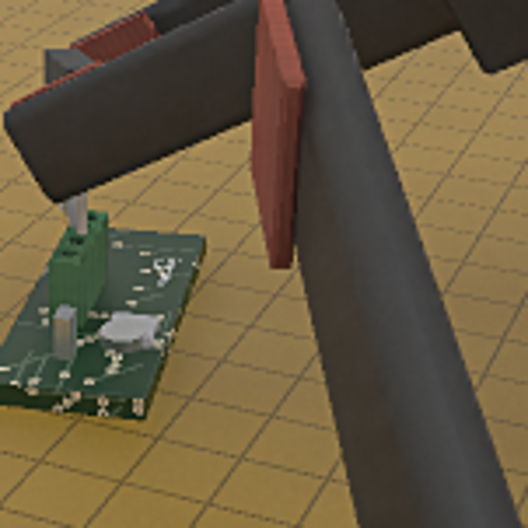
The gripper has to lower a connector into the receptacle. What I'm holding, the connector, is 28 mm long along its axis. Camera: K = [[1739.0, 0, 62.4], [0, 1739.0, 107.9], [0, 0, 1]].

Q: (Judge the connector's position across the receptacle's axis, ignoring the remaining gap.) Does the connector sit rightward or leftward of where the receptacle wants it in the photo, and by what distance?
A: Leftward, 1.1 mm
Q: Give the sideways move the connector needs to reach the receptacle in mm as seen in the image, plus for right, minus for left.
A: +1.1 mm
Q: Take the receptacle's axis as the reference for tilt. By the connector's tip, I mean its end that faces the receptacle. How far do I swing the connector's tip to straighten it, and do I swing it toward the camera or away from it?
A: 10°, away from the camera
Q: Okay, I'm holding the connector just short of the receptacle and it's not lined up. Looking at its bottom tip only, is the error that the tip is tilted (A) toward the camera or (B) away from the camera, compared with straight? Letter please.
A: A
